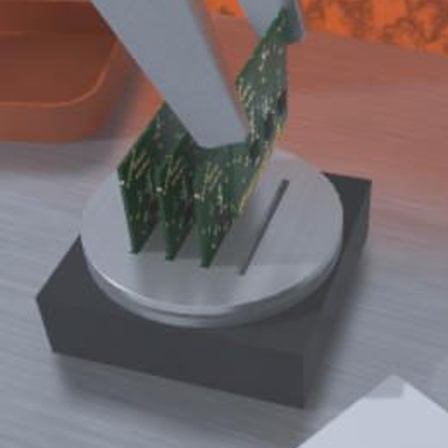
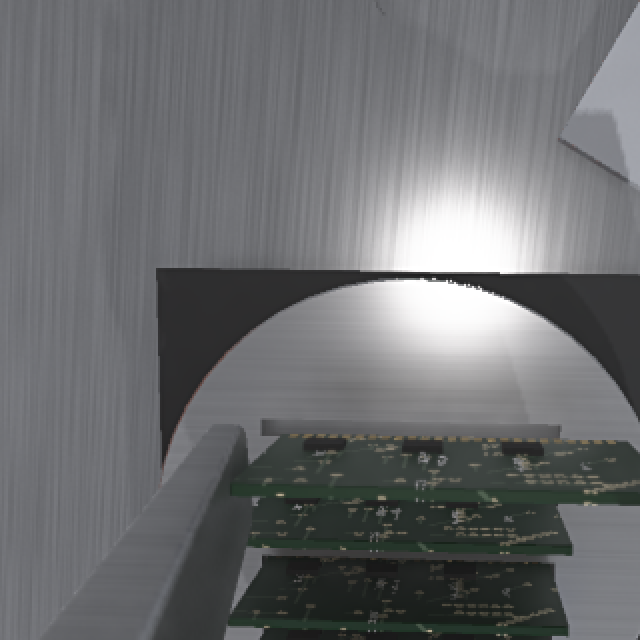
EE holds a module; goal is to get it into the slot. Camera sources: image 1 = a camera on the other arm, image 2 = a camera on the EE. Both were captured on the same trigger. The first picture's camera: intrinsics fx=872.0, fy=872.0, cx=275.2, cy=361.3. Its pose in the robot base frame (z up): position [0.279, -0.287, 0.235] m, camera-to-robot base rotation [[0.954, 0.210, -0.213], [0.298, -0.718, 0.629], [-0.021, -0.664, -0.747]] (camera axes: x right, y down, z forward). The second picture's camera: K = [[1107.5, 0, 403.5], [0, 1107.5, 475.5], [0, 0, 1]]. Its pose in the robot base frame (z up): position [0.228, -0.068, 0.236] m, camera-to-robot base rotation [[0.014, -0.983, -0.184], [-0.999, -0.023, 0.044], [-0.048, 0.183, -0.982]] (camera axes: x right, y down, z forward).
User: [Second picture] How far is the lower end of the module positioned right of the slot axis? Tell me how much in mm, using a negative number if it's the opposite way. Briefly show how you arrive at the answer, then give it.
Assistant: Leading end at [454, 442], slot at [409, 430]
Gap along the axis ≈ 30.1 mm
Pushed straight in, it lands at [454, 416]
Its miss has a component of 44.8 px right
Scale that way ≈ 5.54 px/mm
Offset = 44.8 / 5.54 = 8.1 mm
So: +8.1
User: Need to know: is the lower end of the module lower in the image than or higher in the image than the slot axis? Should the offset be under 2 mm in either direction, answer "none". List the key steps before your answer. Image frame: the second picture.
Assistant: Leading end at [454, 442], slot at [409, 430]
Gap along the axis ≈ 30.1 mm
Pushed straight in, it lands at [454, 416]
Its miss has a component of 14.1 px up in the image
Scale that way ≈ 5.49 px/mm
Offset = 14.1 / 5.49 = 2.6 mm
So: higher
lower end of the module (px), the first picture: [261, 168]
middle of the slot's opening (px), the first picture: [264, 224]
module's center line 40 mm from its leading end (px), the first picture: [257, 52]
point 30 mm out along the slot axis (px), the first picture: [261, 153]
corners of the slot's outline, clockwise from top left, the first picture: [282, 179], [290, 180], [244, 275], [235, 274]
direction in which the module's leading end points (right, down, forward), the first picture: [0.02, 0.66, 0.75]
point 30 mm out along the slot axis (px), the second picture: [401, 458]
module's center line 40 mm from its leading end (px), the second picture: [452, 493]
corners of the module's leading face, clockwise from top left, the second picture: [287, 433], [622, 440], [622, 450], [287, 443]
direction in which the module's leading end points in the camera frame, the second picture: [0.05, -0.18, 0.98]
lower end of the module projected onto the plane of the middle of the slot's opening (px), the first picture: [264, 240]
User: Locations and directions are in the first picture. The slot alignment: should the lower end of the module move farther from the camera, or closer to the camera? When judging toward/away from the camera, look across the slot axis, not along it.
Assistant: farther
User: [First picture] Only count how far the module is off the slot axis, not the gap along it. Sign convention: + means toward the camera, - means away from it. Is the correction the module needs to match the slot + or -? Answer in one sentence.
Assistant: The correction is -.
